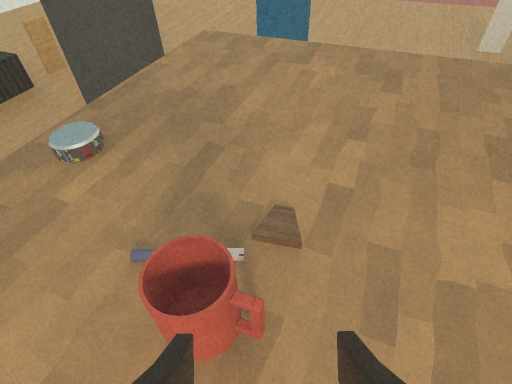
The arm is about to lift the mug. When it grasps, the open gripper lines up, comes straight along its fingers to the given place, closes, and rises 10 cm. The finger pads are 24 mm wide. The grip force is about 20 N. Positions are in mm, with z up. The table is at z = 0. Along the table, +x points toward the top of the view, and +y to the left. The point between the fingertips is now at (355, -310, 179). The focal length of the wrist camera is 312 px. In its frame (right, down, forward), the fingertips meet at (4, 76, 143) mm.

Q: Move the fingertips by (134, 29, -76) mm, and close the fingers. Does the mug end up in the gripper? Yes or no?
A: No
